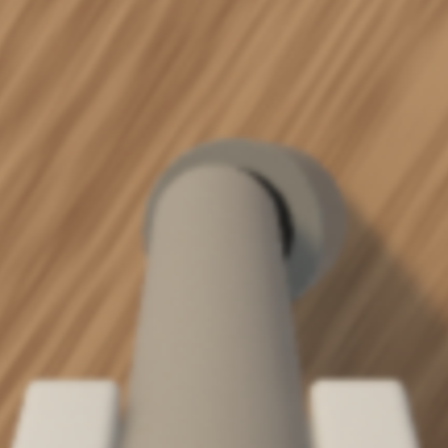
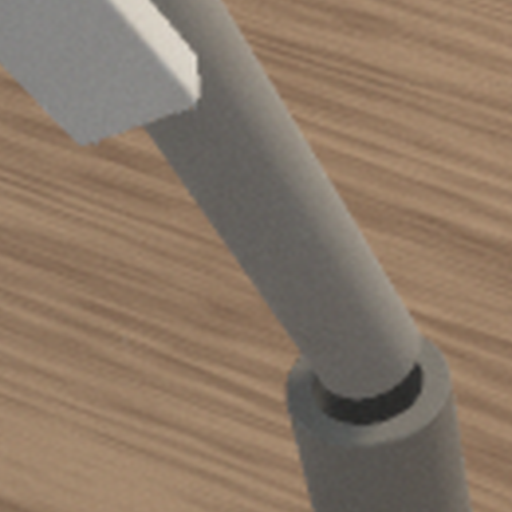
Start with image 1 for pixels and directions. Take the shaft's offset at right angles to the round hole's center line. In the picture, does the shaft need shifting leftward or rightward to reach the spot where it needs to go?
It needs shifting rightward.

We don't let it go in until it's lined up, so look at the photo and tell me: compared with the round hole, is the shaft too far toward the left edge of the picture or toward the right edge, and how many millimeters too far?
Toward the left edge, 1.7 mm

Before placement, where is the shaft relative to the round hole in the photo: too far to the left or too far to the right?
It's too far to the left.

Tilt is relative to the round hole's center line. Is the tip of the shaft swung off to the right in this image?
No.

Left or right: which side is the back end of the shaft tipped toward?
Right

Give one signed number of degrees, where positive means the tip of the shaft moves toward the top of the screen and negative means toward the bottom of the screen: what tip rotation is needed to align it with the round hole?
-13

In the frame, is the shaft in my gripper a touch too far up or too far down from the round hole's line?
up
